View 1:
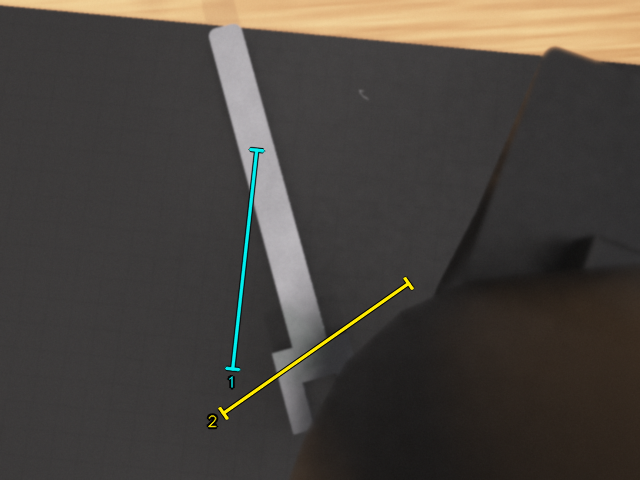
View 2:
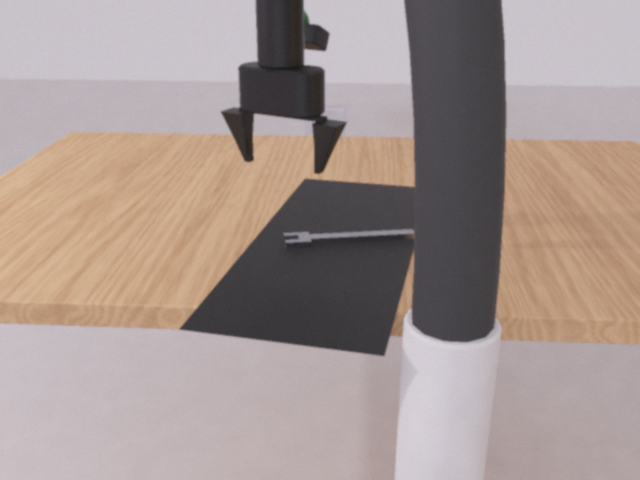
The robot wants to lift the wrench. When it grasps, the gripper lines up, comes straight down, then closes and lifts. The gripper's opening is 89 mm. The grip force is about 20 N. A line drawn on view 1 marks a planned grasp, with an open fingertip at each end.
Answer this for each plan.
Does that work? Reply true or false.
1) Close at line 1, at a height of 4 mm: false
